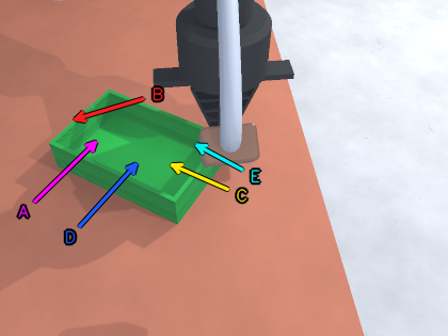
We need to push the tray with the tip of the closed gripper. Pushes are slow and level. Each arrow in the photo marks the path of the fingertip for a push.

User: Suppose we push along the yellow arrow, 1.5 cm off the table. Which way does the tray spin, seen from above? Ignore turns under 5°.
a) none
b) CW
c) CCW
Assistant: a
